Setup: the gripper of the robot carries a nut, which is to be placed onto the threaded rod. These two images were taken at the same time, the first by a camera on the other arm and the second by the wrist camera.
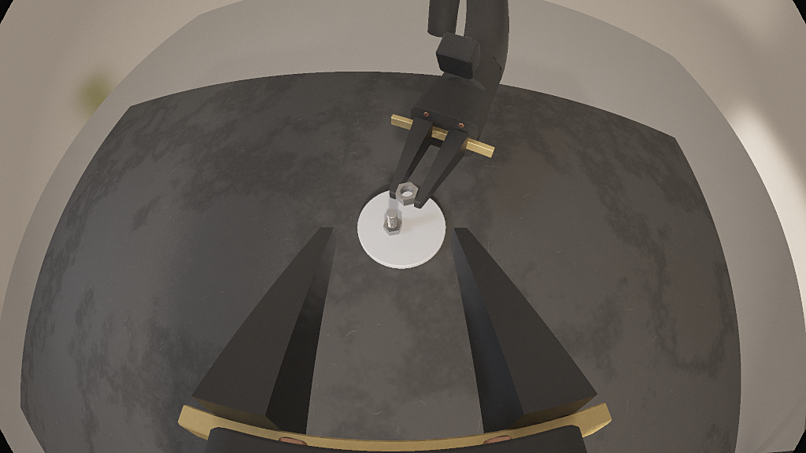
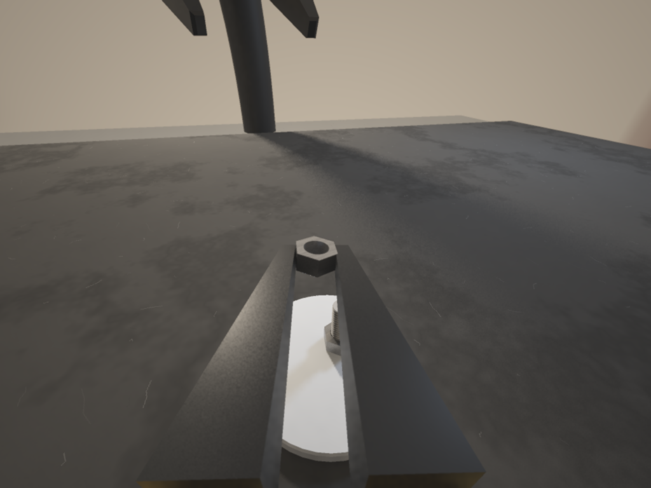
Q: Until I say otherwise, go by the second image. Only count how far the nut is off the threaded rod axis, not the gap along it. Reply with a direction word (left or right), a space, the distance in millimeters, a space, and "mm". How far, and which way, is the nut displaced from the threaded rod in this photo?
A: left 13 mm

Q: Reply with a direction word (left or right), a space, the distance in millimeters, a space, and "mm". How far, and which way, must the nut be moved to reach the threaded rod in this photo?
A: right 13 mm

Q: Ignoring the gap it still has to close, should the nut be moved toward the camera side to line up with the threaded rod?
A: No

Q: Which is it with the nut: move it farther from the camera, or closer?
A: Move it farther from the camera, 5 mm.

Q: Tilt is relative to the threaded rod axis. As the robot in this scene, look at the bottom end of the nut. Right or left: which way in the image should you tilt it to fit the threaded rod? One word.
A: right

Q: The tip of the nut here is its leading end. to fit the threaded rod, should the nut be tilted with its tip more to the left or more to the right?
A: right

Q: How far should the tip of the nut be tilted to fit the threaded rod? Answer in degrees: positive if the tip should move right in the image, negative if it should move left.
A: +4°
